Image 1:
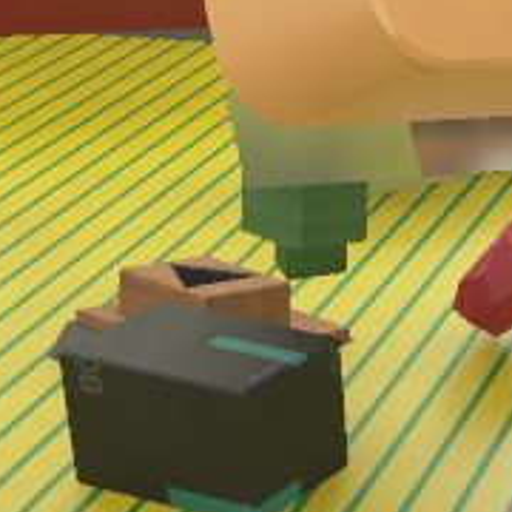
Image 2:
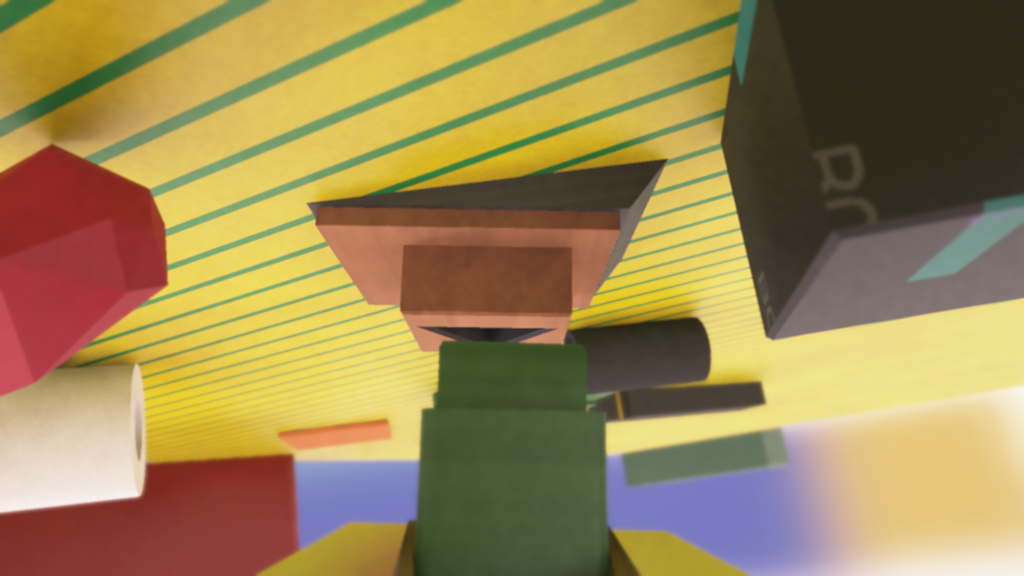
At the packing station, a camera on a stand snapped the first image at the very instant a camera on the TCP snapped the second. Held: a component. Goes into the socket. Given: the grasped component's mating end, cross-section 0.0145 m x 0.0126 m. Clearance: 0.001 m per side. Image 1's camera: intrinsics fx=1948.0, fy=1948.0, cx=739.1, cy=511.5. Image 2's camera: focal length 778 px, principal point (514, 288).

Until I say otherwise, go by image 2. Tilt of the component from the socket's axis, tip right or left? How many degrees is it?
0°
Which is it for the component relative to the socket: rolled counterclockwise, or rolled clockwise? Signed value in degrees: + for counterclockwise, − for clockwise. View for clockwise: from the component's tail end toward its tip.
-3
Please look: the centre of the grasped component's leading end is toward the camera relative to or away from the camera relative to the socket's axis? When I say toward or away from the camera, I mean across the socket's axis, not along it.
Toward
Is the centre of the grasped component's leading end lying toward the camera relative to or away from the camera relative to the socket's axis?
Toward
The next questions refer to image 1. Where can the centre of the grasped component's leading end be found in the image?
(302, 272)
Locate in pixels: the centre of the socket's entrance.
(205, 275)
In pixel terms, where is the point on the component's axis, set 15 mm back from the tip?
(305, 194)
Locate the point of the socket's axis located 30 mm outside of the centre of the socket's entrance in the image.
(208, 126)
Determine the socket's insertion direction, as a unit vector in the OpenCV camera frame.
[-0.11, 0.93, 0.35]
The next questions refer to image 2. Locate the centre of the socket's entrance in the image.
(488, 336)
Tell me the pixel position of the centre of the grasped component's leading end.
(510, 350)
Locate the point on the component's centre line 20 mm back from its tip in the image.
(507, 552)
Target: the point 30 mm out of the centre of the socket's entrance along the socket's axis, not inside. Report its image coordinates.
(483, 554)
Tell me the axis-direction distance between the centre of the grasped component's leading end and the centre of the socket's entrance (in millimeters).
8 mm
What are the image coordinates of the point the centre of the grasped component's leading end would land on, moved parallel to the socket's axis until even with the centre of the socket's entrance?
(511, 274)
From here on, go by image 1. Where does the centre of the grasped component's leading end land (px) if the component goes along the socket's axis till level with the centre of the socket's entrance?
(301, 313)
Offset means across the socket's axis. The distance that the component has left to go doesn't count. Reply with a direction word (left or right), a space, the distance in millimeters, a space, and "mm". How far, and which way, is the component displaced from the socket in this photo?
right 18 mm
